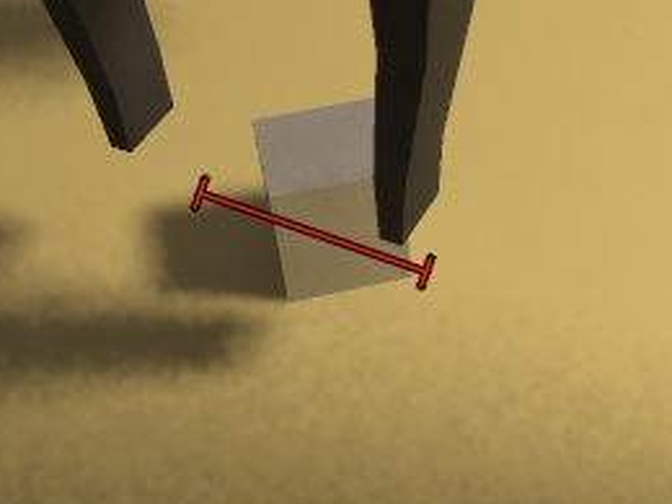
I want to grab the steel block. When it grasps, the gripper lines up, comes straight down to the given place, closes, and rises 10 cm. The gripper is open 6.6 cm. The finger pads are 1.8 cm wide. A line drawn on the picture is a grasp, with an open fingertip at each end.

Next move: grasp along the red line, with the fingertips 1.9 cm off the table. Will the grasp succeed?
No.
